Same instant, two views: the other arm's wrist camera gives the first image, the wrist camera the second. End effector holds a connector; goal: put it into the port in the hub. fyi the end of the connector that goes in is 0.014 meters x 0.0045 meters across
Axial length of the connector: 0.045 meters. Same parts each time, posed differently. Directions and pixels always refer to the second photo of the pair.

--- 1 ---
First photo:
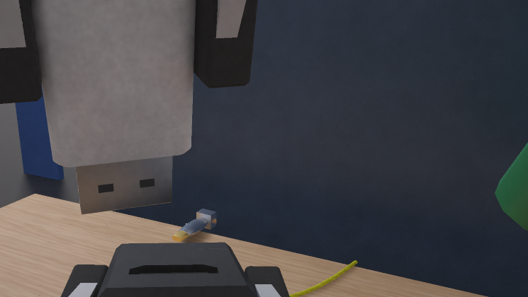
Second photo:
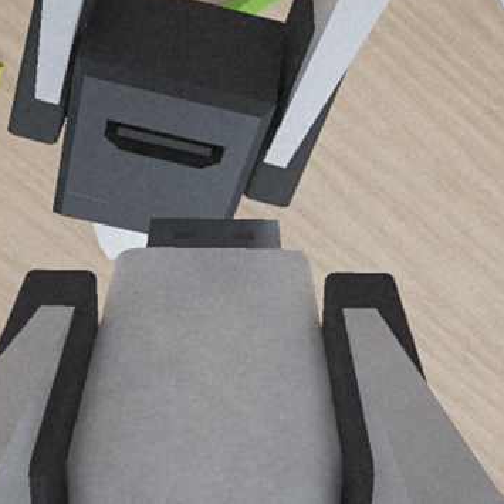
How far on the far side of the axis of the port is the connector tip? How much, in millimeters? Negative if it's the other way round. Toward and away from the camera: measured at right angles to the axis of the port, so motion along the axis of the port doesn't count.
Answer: +0.9

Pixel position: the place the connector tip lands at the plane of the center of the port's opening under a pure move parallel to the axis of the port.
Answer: (225, 162)

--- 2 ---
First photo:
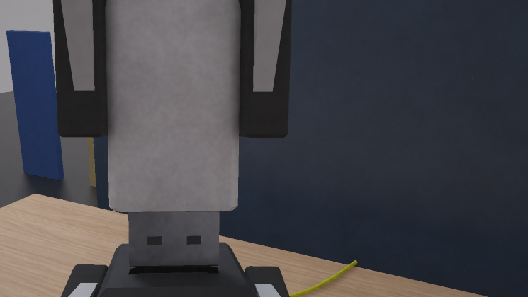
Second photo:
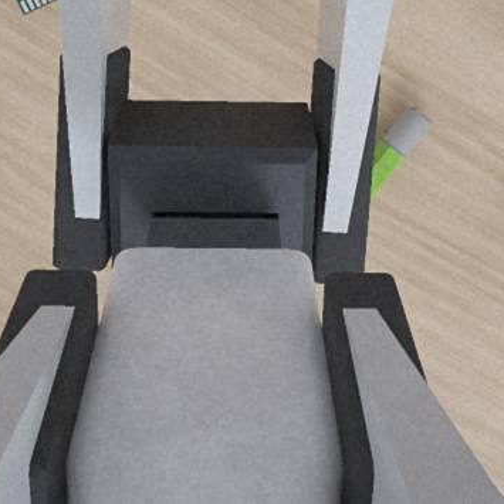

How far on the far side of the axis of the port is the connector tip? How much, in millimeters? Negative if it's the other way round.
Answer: 0.0

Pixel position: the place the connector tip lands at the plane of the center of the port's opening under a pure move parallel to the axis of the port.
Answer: (214, 231)
